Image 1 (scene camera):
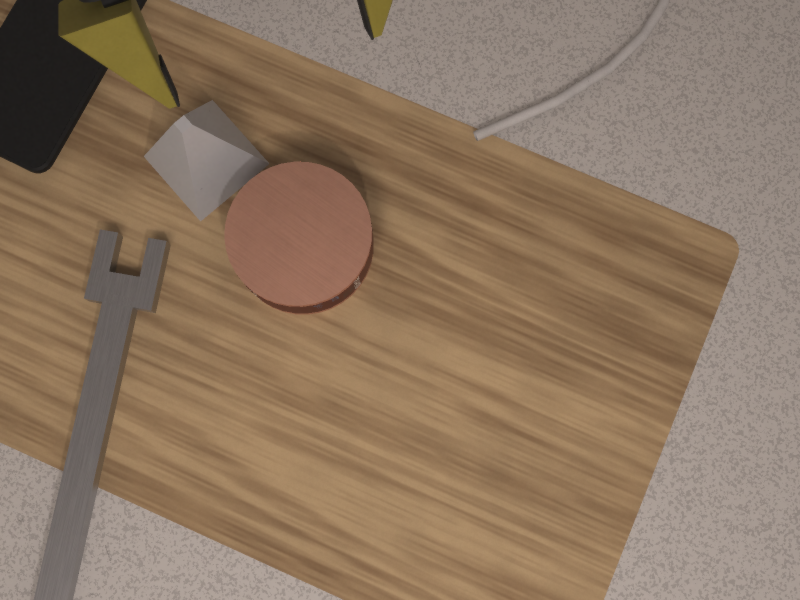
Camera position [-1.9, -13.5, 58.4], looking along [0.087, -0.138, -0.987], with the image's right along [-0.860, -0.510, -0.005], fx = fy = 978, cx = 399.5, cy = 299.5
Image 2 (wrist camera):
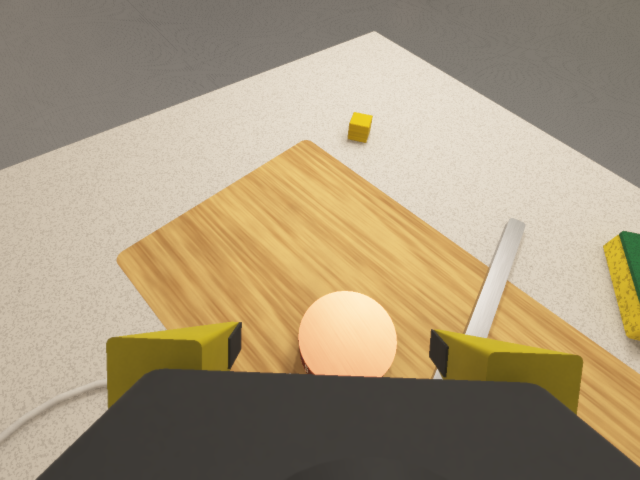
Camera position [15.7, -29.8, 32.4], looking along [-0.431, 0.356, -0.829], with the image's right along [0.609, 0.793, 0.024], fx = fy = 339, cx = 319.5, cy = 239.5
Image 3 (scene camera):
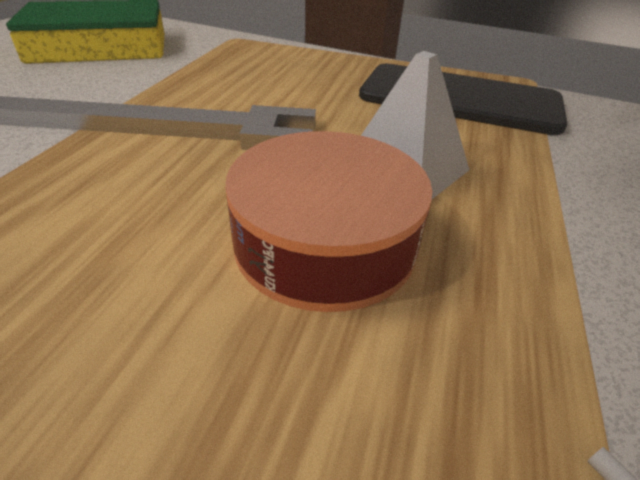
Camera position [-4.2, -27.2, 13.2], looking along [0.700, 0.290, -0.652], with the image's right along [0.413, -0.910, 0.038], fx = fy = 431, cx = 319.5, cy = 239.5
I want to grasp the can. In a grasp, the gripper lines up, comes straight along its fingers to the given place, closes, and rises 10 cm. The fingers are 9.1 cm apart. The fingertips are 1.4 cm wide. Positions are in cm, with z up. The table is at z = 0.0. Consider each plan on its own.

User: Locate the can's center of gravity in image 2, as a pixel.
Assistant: [345, 342]

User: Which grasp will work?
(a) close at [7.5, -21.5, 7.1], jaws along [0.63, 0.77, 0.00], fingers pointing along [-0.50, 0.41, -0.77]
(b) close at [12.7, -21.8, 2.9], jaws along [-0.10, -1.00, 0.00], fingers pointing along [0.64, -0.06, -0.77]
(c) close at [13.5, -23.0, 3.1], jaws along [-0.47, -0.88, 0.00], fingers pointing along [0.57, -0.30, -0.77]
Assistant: (b)

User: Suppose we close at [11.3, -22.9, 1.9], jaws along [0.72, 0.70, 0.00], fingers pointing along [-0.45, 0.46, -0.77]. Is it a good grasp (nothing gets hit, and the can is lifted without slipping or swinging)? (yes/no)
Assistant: no
